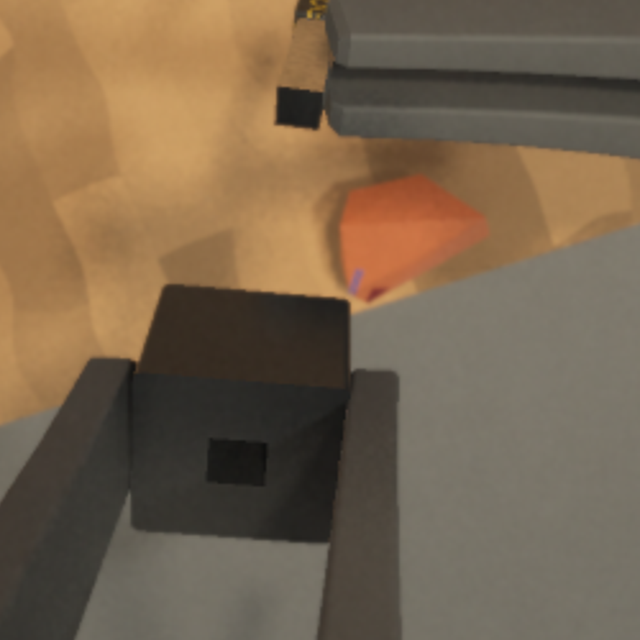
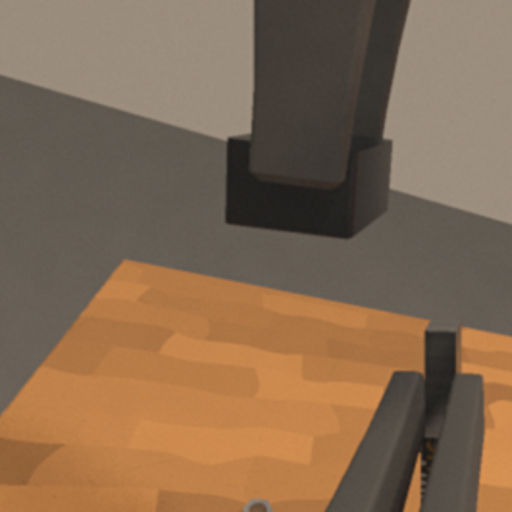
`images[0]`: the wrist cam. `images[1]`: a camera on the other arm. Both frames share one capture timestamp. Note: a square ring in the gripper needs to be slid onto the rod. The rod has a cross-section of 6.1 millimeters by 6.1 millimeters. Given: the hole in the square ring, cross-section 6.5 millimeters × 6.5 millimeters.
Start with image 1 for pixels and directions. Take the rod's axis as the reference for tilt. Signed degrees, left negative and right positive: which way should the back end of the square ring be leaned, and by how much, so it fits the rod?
-3°

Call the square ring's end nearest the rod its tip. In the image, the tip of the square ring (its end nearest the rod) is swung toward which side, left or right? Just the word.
left

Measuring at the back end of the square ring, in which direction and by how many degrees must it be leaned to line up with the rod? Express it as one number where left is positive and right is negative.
+3°

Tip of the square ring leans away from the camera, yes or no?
Yes

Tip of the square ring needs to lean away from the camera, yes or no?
No

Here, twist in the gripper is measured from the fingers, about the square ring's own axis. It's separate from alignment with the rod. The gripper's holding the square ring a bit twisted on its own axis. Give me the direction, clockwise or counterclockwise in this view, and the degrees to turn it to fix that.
Counterclockwise, 6°

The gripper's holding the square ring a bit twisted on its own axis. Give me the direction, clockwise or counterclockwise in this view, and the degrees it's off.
Clockwise, 6°

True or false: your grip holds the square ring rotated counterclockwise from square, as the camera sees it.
False

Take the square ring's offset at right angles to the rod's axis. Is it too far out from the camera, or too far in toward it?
Too far out from the camera, 26.0 mm.

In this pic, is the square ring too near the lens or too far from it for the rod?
Too far
